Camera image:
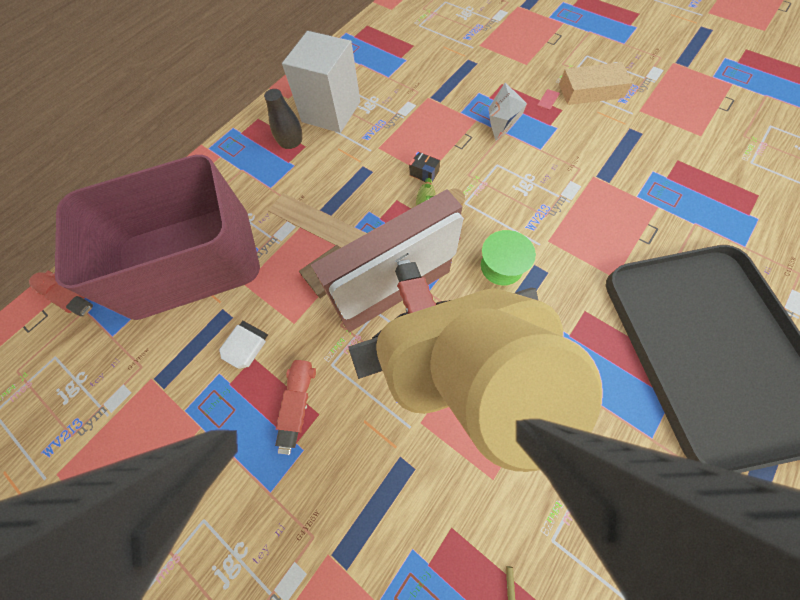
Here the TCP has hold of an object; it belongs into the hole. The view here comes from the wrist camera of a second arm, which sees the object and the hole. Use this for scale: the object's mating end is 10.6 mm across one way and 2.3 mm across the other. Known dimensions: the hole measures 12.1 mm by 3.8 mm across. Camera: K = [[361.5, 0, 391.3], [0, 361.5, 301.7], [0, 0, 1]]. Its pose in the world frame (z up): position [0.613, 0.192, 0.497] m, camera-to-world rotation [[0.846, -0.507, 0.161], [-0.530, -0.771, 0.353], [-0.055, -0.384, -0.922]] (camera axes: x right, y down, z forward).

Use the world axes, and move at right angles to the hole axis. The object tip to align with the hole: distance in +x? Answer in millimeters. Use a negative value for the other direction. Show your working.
Move right ≈ 0.9 mm, along [0.96, 0.00, 0.27]
Move away from the camera ≈ -3.7 mm, along [0.27, 0.00, -0.96]
x: 0.9 × 0.96 + -3.7 × 0.27 = -0.1 mm
So: -0.1
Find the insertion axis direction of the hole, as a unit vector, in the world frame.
[0.00, 1.00, 0.00]
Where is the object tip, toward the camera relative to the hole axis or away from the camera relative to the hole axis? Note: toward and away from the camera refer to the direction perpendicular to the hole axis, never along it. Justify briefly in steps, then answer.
Tip at [403, 261], hole at [401, 257]
Gap along the axis ≈ 1.3 mm
Pushed straight in, it lands at [402, 259]
Its miss has a component of 2.1 px away from the camera
Scale that way ≈ 0.56 px/mm
Offset = 2.1 / 0.56 = 3.8 mm
So: away
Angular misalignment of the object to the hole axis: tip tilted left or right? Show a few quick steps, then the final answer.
Tip at [403, 261]
30 mm back along its center line: [416, 295]
If it were straight, that would be at [425, 291]
The difference has a component of 9.6 px left
At about 1.36 px/mm, that's 9.6 / 1.36 = 7.1 mm
Its tail end leans asin(7.1 / 30) = 14° that way, so its tip points right
So: right
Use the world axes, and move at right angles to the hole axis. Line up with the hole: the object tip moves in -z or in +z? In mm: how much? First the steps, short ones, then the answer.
Move right ≈ 0.9 mm, along [0.96, 0.00, 0.27]
Move away from the camera ≈ -3.7 mm, along [0.27, 0.00, -0.96]
z: 0.9 × 0.27 + -3.7 × -0.96 = 3.8 mm
So: +z, 3.8 mm
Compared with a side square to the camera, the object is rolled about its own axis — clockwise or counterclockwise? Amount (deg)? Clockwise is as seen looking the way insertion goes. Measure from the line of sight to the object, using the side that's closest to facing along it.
Can't tell exactly from this view: somewhere between 36° clockwise and 2° clockwise. A closer look or another angle would help.
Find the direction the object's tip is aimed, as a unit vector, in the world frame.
[0.24, 0.97, 0.01]
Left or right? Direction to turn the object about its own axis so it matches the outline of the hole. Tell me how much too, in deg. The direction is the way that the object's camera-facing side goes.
Can't tell exactly from this view: probably between 21° left and 12° right. A closer look or another angle would help.
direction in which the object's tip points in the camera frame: [-0.31, -0.87, 0.37]
